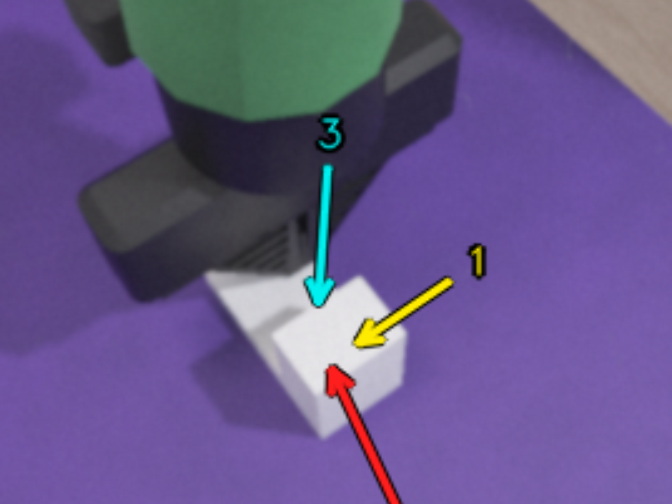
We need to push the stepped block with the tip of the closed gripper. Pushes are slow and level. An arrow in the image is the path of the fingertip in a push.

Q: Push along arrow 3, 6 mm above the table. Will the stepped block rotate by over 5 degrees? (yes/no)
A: yes
